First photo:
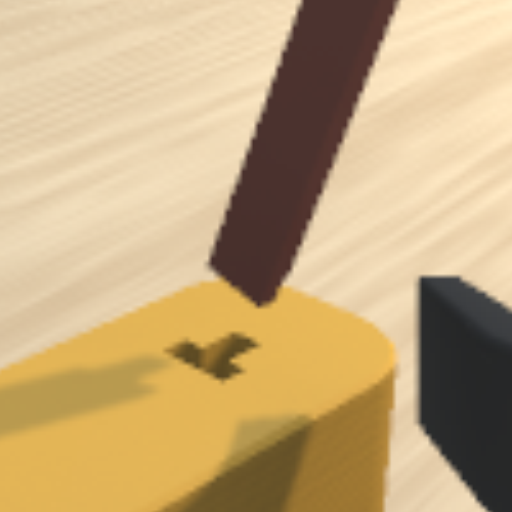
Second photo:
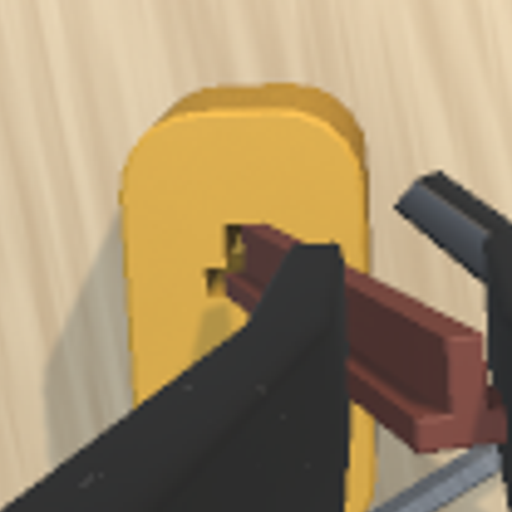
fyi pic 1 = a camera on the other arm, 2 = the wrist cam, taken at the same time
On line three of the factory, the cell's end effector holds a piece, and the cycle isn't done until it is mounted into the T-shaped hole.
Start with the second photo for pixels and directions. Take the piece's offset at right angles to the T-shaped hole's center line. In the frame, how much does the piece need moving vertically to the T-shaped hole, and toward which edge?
3 mm, toward the bottom edge
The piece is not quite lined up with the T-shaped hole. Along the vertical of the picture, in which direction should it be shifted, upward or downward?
Downward
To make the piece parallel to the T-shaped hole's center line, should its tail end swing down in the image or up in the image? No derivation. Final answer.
down
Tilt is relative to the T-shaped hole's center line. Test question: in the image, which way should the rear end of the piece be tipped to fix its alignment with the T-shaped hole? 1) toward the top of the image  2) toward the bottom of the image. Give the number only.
2
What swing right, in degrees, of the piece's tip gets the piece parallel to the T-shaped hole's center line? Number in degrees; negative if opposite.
16
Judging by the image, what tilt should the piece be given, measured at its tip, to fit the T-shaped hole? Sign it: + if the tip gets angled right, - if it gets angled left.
16°
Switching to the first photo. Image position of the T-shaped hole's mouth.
[220, 351]
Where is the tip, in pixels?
[255, 279]
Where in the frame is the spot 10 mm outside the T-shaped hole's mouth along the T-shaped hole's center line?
[222, 277]
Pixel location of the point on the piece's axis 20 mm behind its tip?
[311, 134]
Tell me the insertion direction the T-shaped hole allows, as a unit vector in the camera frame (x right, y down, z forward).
[0.01, 0.92, 0.39]
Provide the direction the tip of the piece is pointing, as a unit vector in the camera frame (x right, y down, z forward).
[-0.25, 0.83, 0.50]
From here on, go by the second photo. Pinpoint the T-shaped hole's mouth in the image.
[241, 260]
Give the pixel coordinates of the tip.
[255, 257]
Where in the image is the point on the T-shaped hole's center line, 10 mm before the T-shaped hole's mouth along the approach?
[234, 278]
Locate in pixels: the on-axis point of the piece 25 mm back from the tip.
[297, 284]
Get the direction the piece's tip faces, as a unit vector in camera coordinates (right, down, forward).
[-0.29, -0.05, 0.96]
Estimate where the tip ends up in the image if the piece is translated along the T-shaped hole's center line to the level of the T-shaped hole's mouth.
[261, 239]
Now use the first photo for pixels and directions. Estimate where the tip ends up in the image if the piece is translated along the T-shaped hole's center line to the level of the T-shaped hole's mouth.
[252, 352]
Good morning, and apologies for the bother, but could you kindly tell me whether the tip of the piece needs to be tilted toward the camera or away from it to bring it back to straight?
Toward
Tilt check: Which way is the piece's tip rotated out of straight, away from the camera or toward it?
The tip is rotated 7° away from the camera.
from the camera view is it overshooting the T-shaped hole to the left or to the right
to the right
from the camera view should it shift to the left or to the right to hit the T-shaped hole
to the left
